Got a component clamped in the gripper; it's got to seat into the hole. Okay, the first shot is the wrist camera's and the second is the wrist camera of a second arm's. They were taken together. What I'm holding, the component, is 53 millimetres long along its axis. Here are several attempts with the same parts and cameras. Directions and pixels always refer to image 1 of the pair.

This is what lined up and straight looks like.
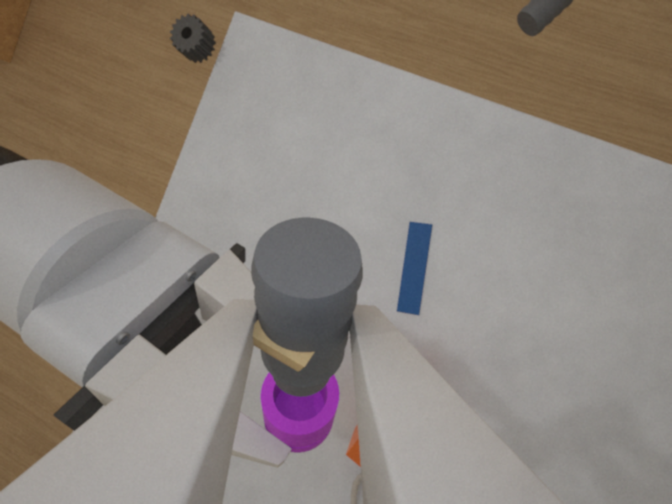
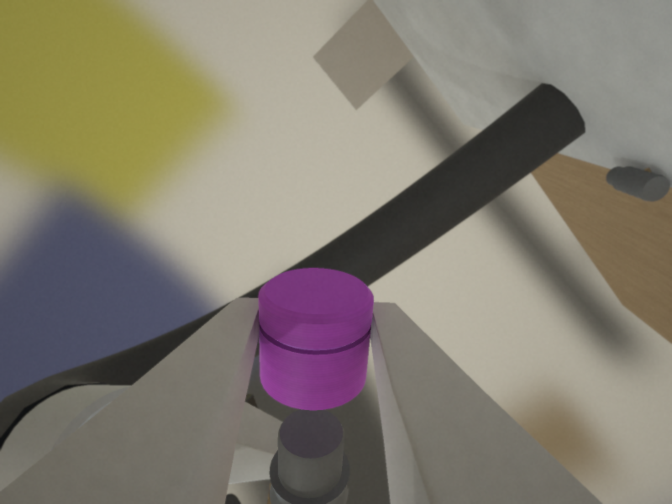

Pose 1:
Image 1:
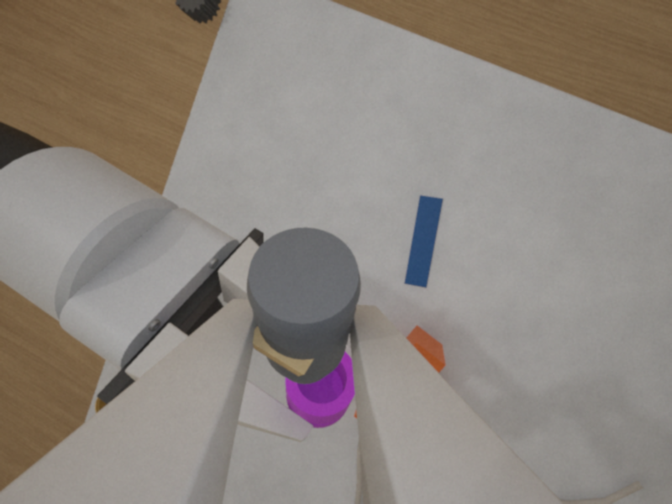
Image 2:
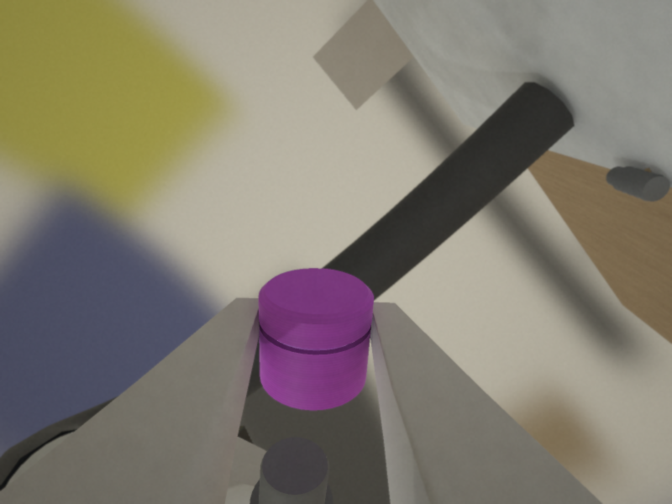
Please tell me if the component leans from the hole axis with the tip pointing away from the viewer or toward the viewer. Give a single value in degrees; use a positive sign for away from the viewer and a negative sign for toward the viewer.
3
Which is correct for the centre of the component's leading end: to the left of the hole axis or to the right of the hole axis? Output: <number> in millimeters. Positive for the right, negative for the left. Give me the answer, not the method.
-7
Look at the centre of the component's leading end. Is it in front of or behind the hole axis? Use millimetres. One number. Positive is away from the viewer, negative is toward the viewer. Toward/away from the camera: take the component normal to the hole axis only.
-2
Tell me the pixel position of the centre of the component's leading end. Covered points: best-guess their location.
(305,354)
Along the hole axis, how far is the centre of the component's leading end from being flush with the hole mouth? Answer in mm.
26 mm

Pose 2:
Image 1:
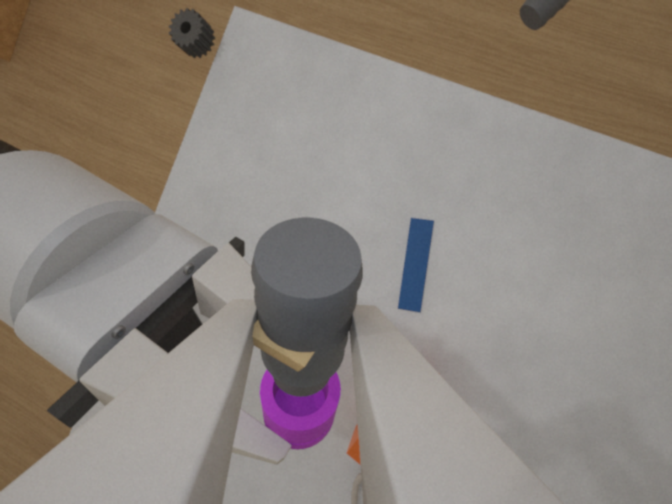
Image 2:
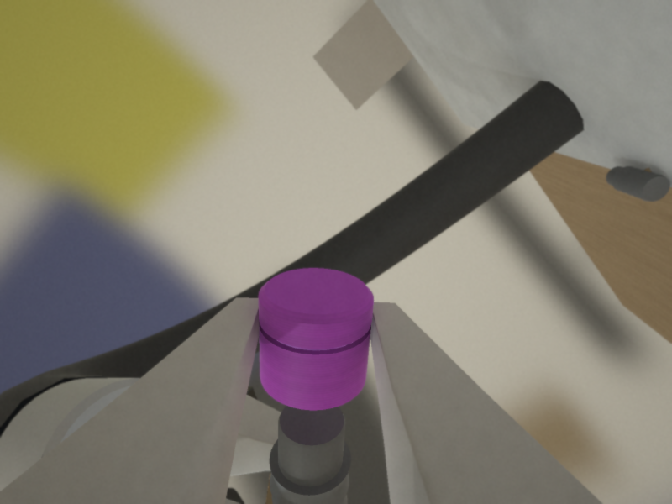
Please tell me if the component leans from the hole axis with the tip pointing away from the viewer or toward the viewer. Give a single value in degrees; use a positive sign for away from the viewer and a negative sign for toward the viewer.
0
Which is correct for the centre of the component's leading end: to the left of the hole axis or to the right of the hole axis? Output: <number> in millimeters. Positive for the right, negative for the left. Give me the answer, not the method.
0
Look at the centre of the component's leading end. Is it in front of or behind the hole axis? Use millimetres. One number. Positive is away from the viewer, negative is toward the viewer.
0
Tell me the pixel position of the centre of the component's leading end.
(301,367)
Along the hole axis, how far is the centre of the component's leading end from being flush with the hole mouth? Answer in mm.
16 mm
